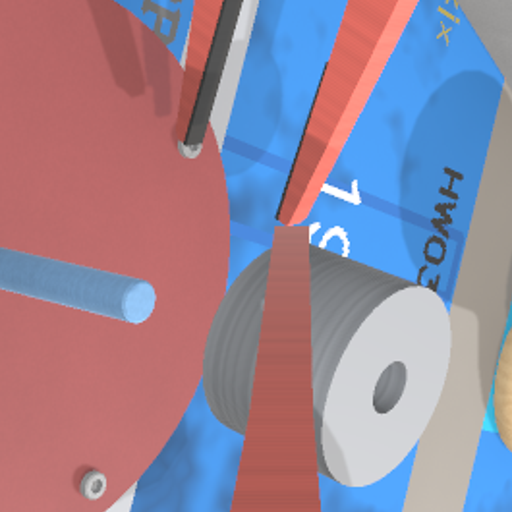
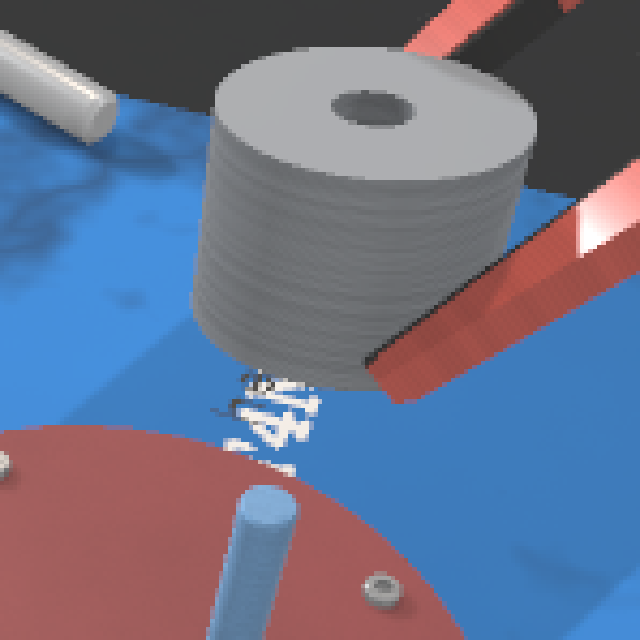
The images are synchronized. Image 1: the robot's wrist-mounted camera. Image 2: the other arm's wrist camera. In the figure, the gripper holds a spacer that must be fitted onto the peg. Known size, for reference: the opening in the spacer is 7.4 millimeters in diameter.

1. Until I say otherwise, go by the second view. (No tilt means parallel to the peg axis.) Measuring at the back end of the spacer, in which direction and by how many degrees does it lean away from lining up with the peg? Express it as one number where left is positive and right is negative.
+4°
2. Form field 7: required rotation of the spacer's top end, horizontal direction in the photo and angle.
Right, 4°
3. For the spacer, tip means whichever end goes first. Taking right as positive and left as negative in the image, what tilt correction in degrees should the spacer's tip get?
-4°
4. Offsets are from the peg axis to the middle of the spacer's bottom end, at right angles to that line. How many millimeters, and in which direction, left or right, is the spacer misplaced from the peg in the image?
1.3 mm, right
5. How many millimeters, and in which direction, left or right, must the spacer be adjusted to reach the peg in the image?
1.3 mm, left
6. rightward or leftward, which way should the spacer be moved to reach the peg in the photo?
leftward
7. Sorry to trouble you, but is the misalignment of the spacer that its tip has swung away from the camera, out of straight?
No
